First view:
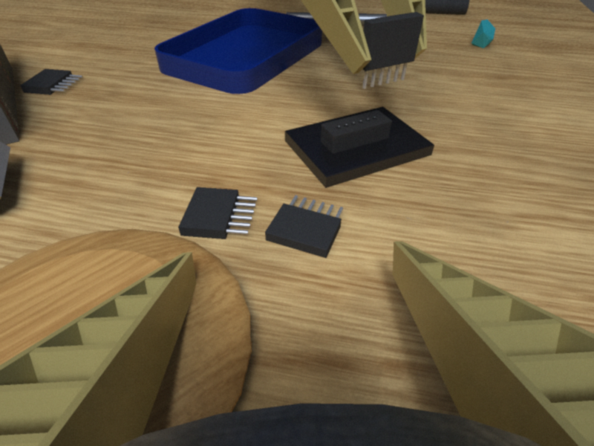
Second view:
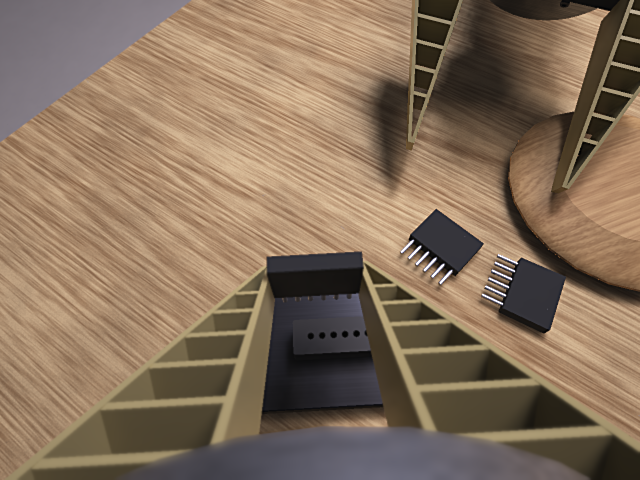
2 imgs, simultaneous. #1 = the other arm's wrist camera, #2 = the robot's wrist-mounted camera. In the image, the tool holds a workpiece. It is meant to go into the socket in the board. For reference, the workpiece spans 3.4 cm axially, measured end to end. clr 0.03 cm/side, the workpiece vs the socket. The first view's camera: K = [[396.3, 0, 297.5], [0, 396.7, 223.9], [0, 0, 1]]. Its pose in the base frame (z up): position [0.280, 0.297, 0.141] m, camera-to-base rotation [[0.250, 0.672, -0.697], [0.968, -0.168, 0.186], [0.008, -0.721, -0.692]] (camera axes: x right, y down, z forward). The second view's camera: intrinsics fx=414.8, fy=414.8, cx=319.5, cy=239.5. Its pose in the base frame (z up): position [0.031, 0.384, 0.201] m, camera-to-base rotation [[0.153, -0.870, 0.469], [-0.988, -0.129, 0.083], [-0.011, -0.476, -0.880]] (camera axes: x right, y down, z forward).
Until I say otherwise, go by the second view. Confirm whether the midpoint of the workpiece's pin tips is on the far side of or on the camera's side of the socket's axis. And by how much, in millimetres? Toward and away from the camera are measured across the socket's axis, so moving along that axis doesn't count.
Far side, 7.0 mm
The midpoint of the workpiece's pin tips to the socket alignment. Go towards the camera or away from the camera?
Towards
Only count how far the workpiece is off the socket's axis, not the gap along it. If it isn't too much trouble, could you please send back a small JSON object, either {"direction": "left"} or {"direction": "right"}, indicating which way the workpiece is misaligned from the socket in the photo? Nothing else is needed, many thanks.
{"direction": "left"}
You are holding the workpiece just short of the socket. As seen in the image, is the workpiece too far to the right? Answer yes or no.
No
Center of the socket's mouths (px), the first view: (357, 122)
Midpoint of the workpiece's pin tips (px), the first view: (383, 83)
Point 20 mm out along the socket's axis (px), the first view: (360, 90)
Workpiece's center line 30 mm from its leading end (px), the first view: (393, 25)
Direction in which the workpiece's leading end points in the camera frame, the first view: [-0.01, 0.72, 0.69]
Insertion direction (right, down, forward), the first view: [-0.01, 0.72, 0.69]
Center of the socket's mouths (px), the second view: (339, 334)
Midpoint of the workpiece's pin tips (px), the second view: (317, 298)
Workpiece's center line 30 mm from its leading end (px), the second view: (314, 266)
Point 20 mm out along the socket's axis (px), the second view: (340, 320)
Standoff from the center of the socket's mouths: 25.7 mm
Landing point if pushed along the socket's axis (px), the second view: (318, 318)
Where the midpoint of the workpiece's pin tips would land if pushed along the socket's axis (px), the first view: (376, 125)
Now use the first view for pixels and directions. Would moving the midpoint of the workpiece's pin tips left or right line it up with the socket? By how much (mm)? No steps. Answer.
Left, 11.9 mm
